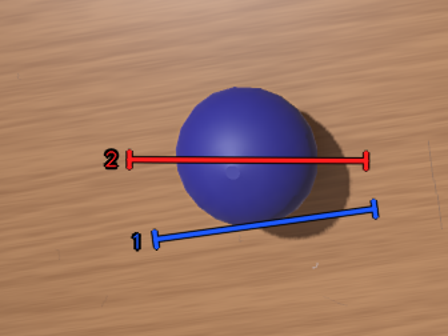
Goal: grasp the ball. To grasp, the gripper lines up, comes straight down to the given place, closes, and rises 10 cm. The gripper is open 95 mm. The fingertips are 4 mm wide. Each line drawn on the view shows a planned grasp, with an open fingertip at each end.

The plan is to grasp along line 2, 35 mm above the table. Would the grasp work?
Yes.
